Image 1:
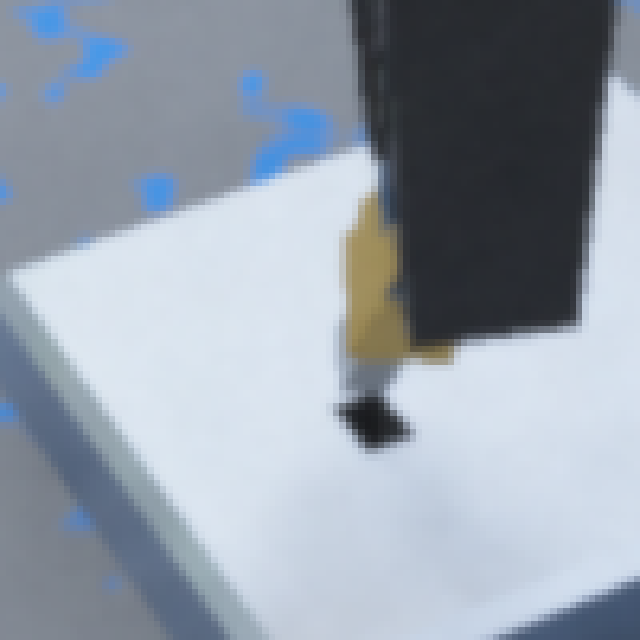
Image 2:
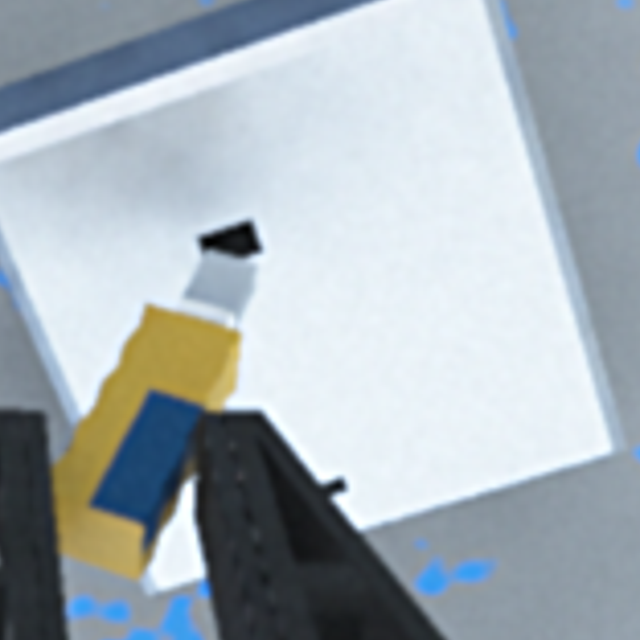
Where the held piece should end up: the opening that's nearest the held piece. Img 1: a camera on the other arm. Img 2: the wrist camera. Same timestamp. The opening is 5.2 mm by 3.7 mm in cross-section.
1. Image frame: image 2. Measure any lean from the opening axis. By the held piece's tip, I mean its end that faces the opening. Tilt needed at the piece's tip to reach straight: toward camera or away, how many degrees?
Away, 4°
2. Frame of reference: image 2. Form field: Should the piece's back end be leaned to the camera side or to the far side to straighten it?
The back end should be leaned 4° to the camera side.
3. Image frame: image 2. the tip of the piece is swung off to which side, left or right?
right
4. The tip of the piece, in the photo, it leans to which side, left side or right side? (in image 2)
right
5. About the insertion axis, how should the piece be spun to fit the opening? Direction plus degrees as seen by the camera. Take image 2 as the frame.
CCW 23°
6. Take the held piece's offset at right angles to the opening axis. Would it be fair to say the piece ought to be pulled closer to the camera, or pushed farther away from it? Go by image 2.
pushed
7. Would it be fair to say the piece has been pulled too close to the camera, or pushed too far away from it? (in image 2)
pulled
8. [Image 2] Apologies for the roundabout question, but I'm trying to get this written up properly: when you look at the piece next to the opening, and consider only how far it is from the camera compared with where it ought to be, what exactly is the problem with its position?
It's too close to the camera
